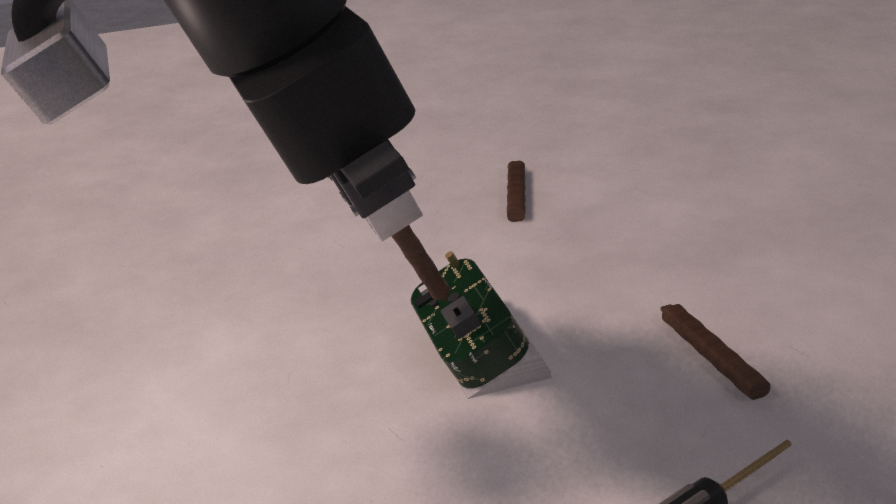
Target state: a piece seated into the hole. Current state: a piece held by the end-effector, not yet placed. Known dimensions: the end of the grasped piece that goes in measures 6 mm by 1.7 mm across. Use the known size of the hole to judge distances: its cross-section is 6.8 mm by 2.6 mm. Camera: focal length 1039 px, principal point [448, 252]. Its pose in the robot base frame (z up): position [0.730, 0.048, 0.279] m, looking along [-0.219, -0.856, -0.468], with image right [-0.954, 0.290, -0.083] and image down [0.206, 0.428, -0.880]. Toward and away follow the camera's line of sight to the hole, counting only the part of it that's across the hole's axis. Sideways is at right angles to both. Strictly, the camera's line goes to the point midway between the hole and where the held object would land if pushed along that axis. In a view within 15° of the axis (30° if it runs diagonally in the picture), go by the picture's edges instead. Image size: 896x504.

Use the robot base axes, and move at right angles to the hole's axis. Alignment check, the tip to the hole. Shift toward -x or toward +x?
-x

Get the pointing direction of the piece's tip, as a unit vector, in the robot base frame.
[-0.38, -0.31, -0.87]

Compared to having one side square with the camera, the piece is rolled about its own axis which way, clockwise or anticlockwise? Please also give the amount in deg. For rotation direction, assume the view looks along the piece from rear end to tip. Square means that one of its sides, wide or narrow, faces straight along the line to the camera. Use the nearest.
Can't tell exactly from this view: somewhere between 22.0 deg clockwise and 10.0 deg anticlockwise. A closer look or another angle would help.

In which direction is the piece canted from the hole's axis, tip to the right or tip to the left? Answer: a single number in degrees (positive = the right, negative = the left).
-0.7

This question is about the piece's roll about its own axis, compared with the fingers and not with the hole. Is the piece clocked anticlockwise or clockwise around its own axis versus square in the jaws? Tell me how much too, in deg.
Can't tell exactly from this view: probably between 19.0 deg clockwise and 13.0 deg anticlockwise. I'd look again from closer, or from another side.

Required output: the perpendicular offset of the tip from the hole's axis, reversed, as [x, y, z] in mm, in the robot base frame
[-1.0, 0.7, 0.5]

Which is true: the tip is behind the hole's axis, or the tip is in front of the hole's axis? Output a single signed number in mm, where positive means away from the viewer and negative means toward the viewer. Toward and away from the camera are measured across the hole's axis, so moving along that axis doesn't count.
1

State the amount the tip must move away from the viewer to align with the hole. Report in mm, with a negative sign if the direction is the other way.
-1

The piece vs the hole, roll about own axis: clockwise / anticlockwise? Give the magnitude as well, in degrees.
Hard to tell from this view: somewhere between 30.0 deg clockwise and 3.0 deg anticlockwise. A closer look or another angle would help.

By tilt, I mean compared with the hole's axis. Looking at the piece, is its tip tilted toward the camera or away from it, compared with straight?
away

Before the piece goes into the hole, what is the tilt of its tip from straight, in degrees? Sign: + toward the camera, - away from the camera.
-18.3°

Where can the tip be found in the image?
[443, 296]

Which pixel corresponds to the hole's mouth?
[457, 311]

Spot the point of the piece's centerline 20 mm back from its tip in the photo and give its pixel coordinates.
[428, 272]

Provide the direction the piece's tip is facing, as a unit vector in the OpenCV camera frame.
[0.34, 0.55, 0.76]

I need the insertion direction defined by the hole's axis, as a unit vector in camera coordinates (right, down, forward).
[0.47, 0.72, 0.52]

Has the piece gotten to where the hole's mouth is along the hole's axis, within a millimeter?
No

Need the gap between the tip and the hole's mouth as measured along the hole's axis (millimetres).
10

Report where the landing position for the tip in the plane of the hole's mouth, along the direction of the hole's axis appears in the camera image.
[454, 312]

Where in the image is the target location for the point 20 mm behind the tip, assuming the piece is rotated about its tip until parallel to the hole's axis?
[422, 265]
